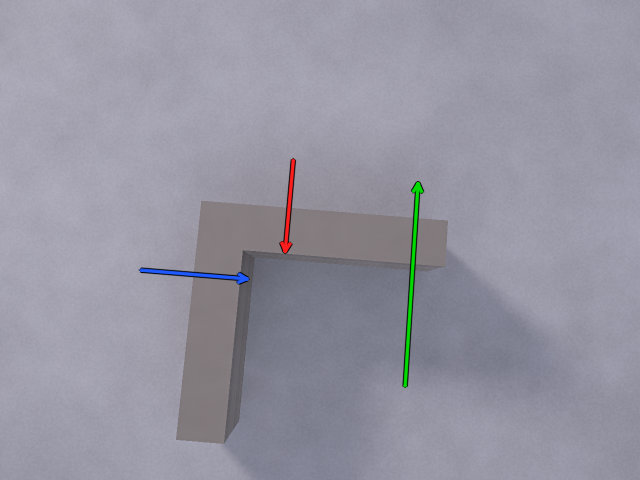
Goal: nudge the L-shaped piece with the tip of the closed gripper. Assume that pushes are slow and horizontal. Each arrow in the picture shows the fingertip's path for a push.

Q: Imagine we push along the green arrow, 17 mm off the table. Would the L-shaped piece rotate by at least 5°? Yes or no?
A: Yes
